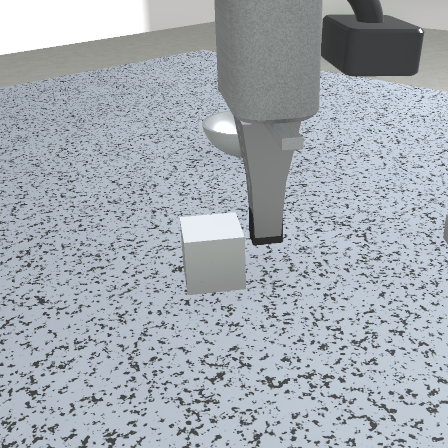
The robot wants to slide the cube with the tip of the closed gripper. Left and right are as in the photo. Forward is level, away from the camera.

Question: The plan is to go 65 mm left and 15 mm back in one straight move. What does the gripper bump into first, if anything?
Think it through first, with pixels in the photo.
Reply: Path of the gripper's tip: (265, 239) to (158, 254)
Height above the table: 13 mm to 13 mm
After 10 mm, a finger hits the cube at (237, 246).
Answer: The cube
